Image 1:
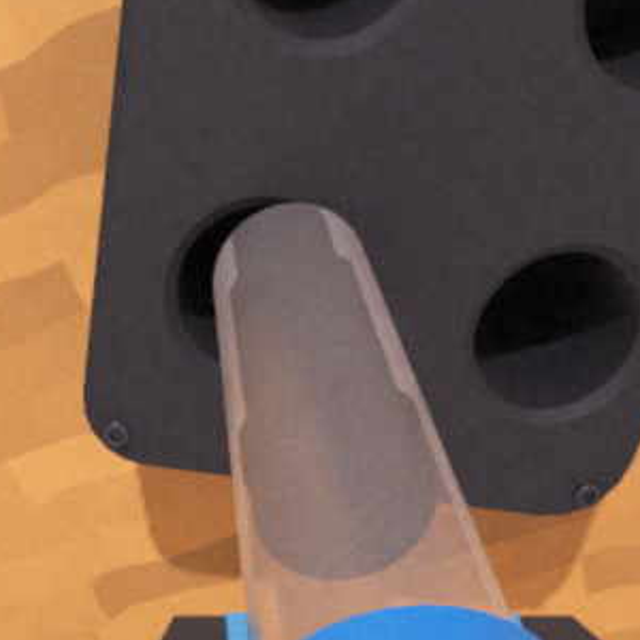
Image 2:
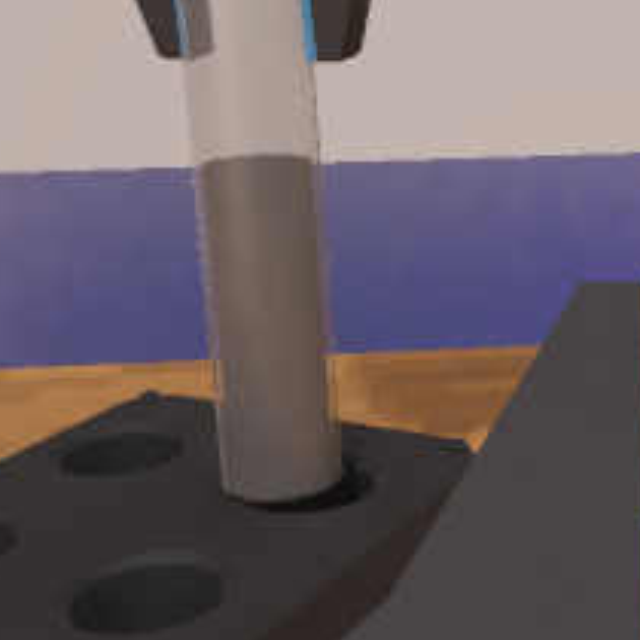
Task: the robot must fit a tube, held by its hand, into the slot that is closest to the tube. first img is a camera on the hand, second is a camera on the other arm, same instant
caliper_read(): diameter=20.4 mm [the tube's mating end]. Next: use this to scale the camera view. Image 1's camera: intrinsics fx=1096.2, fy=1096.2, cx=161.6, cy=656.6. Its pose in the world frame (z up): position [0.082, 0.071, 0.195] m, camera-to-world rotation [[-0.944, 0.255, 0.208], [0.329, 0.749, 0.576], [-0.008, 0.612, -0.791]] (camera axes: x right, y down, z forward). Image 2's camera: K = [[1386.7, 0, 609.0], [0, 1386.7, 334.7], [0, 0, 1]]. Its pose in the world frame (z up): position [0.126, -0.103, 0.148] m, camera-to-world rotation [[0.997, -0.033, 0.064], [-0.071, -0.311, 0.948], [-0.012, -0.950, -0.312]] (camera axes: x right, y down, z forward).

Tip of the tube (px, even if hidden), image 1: [289, 279]
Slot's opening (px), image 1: [259, 296]
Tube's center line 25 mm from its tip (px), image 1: [309, 361]
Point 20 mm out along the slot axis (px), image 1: [270, 355]
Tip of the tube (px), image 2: [283, 482]
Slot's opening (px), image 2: [310, 481]
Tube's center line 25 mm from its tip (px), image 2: [272, 345]
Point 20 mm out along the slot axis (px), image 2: [300, 374]
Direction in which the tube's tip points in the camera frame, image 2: [0.01, 0.96, 0.27]
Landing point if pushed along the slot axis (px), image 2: [283, 485]
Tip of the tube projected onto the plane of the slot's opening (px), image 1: [289, 278]
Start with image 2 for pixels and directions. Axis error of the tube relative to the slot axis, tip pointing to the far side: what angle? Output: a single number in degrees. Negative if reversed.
-2
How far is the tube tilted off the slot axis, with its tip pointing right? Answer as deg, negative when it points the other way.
-1
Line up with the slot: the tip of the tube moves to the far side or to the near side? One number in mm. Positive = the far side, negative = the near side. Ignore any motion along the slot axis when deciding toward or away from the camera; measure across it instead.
0.4
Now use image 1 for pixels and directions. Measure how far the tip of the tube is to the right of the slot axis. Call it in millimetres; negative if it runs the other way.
4.3
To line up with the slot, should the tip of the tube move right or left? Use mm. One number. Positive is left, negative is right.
4.3
